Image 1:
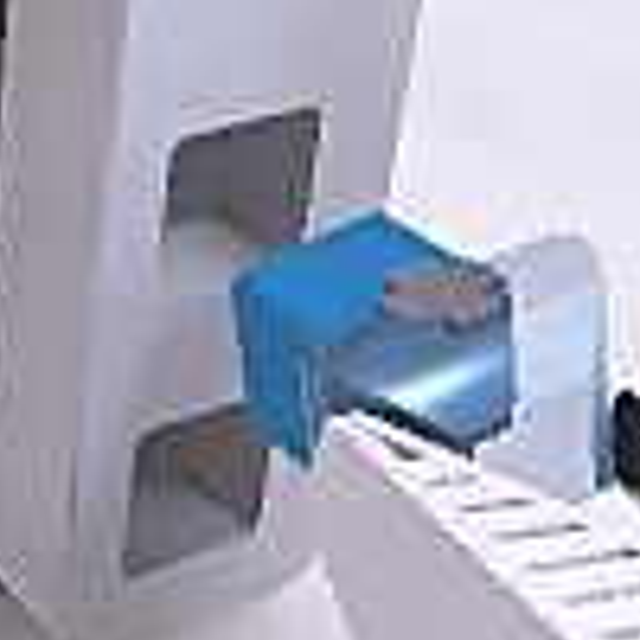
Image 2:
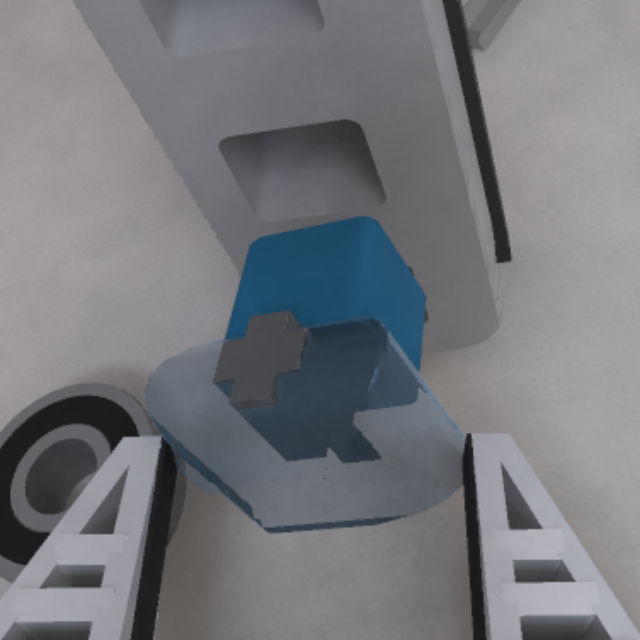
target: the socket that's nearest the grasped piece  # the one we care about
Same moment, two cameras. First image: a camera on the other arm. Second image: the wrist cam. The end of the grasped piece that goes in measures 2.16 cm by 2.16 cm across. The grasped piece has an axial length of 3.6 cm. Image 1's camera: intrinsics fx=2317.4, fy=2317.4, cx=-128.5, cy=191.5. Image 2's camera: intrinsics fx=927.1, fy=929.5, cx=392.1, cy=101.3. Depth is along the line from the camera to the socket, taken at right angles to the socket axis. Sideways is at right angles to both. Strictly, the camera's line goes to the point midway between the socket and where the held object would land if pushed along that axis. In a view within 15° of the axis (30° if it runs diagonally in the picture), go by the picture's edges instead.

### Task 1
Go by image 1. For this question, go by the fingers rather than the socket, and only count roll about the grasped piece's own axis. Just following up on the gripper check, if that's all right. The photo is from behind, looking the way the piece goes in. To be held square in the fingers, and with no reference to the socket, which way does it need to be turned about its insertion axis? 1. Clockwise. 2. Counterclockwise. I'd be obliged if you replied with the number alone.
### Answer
1
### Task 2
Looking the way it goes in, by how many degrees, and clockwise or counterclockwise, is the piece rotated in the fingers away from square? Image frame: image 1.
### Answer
It's rotated 24° counterclockwise away from square.
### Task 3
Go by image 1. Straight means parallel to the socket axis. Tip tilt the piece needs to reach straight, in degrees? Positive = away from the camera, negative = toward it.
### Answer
-8°
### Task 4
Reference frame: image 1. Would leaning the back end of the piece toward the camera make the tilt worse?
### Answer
Yes
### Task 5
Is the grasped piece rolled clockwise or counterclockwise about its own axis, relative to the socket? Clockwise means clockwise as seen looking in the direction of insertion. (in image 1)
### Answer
counterclockwise
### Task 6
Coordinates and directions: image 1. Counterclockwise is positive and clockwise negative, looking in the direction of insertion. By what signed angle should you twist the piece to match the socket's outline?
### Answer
-12°
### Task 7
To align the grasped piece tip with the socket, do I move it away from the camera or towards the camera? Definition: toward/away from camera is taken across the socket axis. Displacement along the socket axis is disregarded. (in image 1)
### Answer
towards
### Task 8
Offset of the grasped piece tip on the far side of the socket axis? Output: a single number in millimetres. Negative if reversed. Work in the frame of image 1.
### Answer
8.6
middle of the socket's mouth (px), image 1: [237, 206]
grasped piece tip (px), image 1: [314, 318]
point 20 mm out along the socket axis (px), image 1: [355, 286]
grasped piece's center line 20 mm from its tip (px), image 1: [426, 394]
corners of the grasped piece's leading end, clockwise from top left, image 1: [228, 275], [381, 208], [395, 359], [249, 427]
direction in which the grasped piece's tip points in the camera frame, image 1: [-0.43, -0.36, 0.83]
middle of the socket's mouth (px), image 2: [305, 173]
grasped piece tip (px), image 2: [339, 268]
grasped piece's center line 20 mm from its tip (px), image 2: [319, 386]
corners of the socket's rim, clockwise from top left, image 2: [213, 138], [358, 117], [389, 205], [259, 223]
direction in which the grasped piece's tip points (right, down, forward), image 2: [0.10, -0.68, 0.73]
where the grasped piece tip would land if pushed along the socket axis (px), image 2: [341, 207]
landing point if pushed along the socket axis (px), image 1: [250, 273]
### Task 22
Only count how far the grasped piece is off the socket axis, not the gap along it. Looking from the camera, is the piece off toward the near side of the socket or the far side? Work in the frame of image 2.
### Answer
Far side
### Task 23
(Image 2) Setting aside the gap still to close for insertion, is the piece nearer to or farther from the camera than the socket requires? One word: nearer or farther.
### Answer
farther
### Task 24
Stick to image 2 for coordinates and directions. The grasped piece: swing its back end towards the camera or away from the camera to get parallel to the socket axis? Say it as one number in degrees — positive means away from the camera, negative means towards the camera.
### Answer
4
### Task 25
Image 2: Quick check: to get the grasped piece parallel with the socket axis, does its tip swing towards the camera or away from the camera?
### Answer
towards
